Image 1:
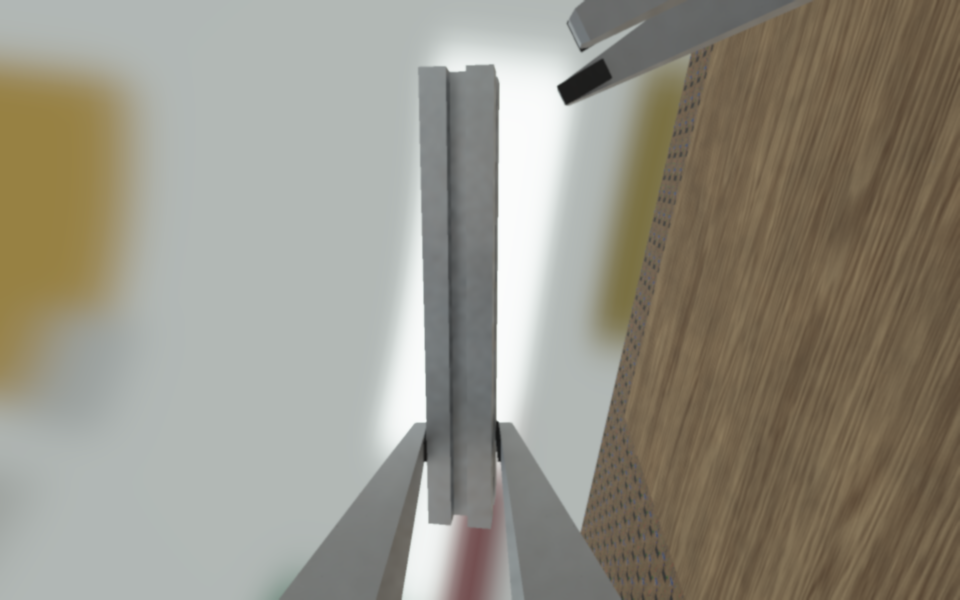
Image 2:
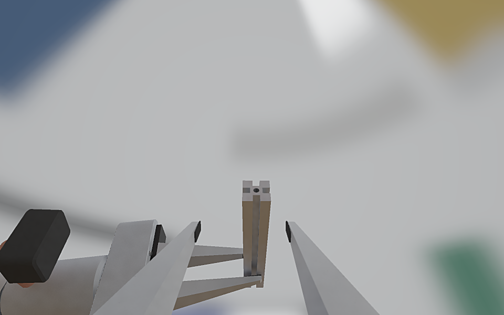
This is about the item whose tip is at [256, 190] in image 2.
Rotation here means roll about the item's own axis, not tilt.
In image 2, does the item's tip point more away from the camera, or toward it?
toward
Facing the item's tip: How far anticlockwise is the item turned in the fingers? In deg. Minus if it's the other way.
-7
